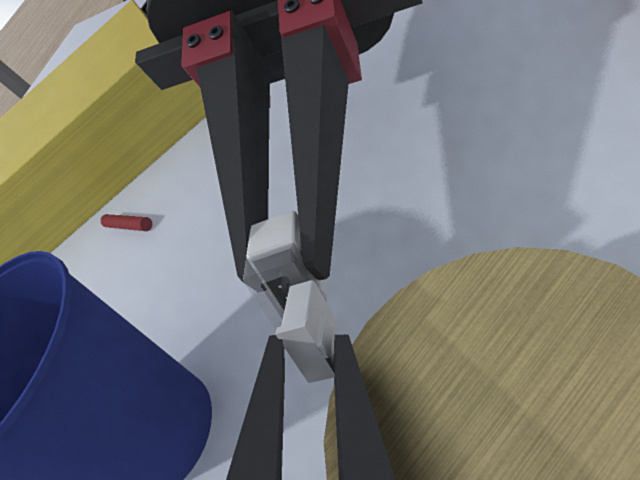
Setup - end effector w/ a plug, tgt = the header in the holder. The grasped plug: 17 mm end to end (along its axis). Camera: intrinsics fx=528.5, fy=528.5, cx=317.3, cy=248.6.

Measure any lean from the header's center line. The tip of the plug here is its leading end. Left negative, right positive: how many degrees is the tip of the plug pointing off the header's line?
7°
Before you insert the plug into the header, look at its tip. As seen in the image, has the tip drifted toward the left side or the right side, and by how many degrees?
The right side, 7 degrees
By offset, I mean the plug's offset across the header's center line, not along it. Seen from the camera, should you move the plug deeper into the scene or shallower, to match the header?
Deeper
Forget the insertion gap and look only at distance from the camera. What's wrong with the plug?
Too close to the camera.
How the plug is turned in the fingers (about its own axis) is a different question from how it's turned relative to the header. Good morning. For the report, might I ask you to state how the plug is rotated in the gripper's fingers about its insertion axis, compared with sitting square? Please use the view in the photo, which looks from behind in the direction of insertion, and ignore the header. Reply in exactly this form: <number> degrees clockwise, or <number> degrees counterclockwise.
25 degrees counterclockwise
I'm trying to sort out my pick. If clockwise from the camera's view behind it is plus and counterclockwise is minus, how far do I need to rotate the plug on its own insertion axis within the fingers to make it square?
25°
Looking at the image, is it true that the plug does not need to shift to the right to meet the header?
Yes
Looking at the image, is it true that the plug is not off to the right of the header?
No
